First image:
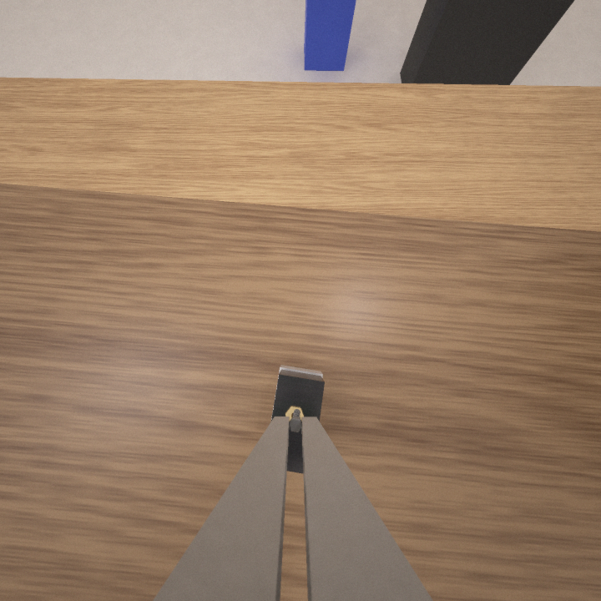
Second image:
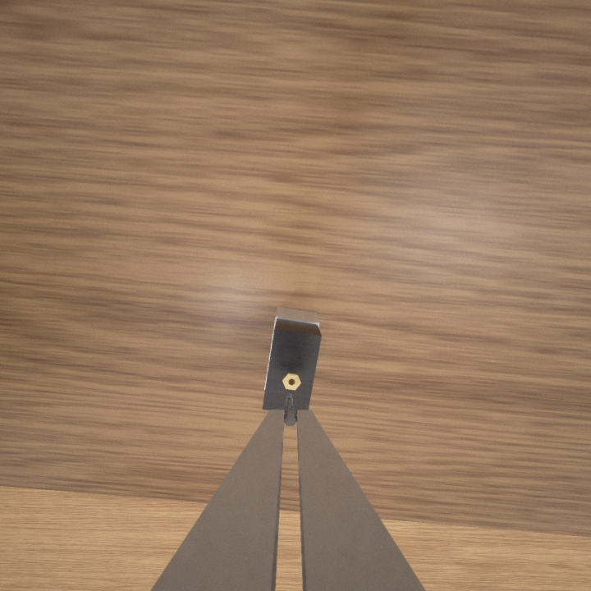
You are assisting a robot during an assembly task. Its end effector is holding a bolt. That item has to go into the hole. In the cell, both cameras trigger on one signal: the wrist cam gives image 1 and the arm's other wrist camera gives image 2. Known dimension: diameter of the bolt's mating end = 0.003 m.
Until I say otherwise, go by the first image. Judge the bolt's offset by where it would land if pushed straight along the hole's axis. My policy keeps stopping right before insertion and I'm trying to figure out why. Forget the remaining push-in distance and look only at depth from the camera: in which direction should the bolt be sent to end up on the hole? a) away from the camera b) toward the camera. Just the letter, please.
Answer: a

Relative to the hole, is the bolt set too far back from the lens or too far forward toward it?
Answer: Too far forward toward the lens, 3.4 mm.
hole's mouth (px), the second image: (291, 382)
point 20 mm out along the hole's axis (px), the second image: (291, 407)
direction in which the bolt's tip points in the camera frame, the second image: [-0.03, -0.13, 0.99]
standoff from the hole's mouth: 6.4 mm
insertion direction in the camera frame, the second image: [0.01, -0.13, 0.99]
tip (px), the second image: (289, 396)
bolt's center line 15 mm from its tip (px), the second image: (290, 417)
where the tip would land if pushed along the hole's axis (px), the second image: (289, 388)
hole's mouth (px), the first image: (294, 415)
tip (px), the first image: (296, 412)
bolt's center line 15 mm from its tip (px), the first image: (295, 423)
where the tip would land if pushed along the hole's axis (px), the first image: (296, 408)
